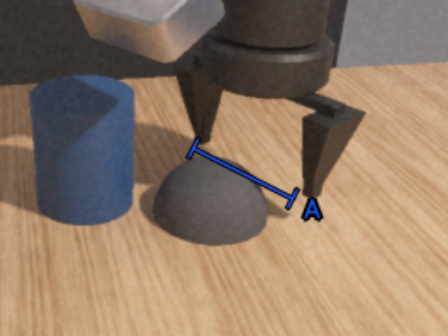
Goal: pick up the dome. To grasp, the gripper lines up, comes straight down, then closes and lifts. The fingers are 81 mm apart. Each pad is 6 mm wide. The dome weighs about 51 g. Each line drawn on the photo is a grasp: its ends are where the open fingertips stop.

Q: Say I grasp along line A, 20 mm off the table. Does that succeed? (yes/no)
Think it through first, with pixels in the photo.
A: Open fingertips: (193, 148) and (292, 198)
Way in: clear.
The fingers overlap it by 7 mm from their tips.
They meet a corner or a slope.
That's too steep for friction to hold.
Answer: no
